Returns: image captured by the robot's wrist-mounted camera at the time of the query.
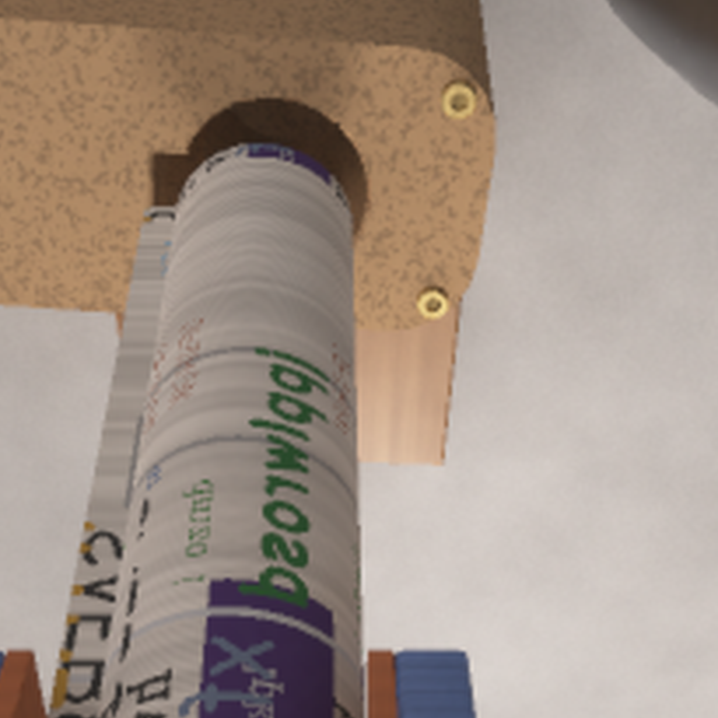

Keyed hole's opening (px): [273, 194]
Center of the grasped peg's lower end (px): [264, 228]
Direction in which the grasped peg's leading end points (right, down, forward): [0.00, -0.75, 0.66]
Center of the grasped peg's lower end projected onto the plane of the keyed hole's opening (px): [271, 179]
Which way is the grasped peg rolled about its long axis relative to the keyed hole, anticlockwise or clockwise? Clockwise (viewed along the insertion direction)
Anticlockwise
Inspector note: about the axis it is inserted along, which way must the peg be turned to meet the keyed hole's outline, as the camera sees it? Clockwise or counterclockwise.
clockwise
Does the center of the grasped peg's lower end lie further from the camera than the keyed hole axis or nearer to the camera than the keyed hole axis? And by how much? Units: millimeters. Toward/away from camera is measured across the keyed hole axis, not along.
Nearer, 2 mm
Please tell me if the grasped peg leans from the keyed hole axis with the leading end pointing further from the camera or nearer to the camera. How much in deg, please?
Nearer, 1°
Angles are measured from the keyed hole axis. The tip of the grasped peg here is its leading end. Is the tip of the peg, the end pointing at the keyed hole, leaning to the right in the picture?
No
